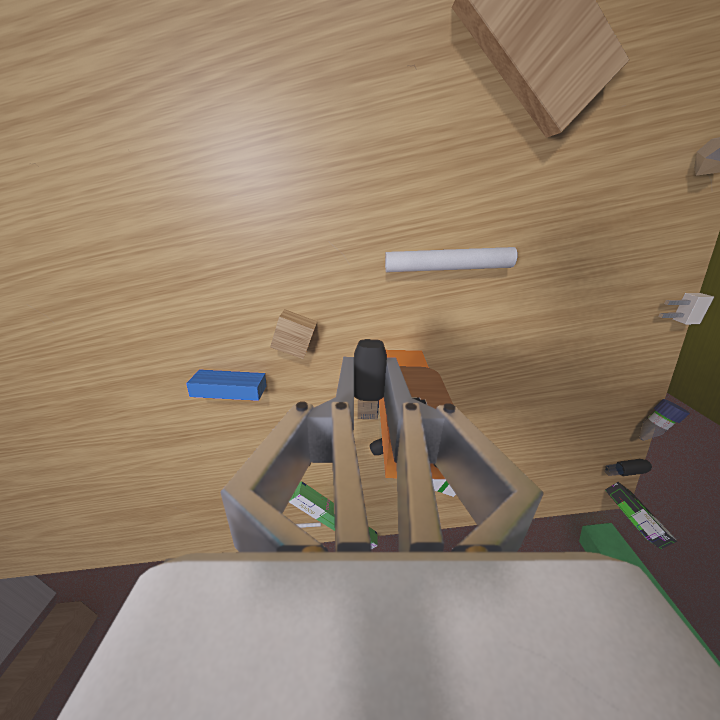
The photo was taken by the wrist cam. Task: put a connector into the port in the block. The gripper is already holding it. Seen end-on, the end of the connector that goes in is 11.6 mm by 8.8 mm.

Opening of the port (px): (416, 402)
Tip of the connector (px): (367, 415)
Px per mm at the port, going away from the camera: 0.9
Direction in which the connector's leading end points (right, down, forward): [-0.03, 0.89, 0.46]
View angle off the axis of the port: 55°
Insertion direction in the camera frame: [-0.03, 0.89, 0.46]
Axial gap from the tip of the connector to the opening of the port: 3 mm
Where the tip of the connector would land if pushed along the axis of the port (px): (367, 420)
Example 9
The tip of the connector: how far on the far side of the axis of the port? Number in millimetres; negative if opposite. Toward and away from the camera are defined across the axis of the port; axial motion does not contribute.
-24
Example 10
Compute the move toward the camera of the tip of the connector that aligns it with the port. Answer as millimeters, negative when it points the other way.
-24
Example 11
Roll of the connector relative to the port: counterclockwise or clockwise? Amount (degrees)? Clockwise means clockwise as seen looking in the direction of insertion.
Counterclockwise, 1°
